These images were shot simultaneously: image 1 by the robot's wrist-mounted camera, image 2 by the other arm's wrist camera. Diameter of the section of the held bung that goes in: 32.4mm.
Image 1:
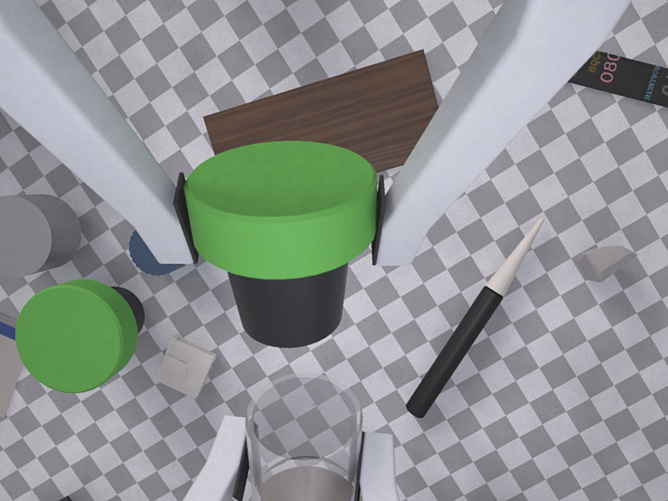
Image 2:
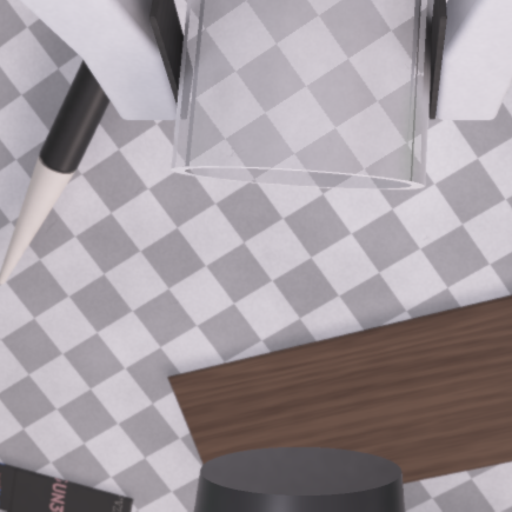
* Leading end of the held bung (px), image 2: (301, 468)
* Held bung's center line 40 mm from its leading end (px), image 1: (282, 182)
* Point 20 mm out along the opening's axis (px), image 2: (288, 318)
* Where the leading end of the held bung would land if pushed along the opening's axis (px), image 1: (294, 413)
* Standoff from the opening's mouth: 40 mm
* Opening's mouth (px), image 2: (299, 179)
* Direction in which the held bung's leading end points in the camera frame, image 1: [0.02, 0.85, 0.53]
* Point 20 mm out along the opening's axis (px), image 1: (303, 369)

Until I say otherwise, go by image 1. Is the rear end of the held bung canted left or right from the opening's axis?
Left
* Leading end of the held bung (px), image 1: (291, 313)
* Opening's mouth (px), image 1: (304, 415)
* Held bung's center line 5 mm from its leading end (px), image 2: (300, 506)
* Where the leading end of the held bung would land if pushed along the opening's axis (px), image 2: (321, 180)

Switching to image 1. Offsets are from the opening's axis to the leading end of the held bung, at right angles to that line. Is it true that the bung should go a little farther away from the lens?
No

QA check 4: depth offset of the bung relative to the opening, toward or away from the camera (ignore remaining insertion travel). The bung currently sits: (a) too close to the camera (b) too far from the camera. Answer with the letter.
b
